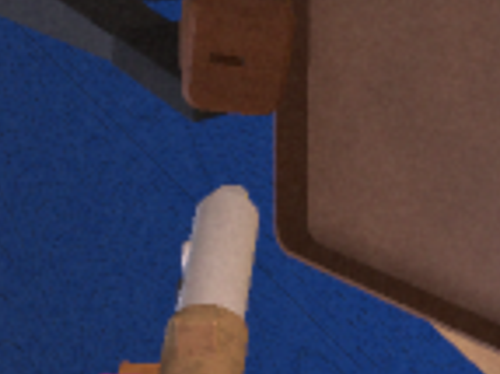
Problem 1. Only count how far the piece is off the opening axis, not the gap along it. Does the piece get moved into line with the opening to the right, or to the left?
right
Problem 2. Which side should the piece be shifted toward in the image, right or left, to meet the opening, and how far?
Right, 1.0 mm
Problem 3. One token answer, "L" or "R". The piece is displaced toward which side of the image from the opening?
L
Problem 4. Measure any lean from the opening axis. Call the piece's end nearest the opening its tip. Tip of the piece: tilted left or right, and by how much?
Right by 8°
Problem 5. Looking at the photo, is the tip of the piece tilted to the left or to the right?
To the right.
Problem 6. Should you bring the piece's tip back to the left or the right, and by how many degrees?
The left, 8°
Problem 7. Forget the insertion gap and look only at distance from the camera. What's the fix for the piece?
Move it toward the camera.
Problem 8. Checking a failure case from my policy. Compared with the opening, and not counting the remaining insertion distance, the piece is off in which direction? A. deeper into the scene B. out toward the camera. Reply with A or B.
A
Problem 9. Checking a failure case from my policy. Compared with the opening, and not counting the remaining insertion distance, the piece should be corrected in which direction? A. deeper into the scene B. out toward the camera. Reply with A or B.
B
